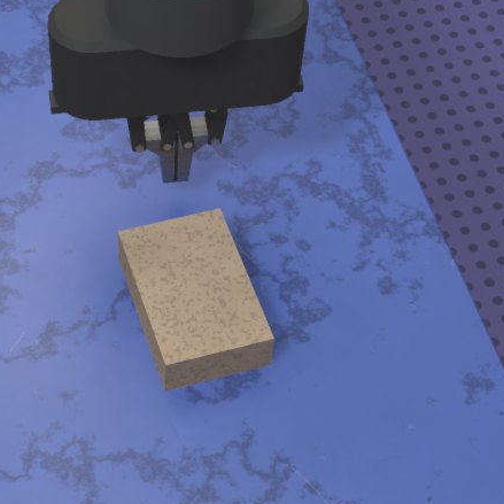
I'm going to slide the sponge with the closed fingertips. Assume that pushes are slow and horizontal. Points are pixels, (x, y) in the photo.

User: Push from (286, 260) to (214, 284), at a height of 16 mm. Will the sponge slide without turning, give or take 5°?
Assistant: Yes
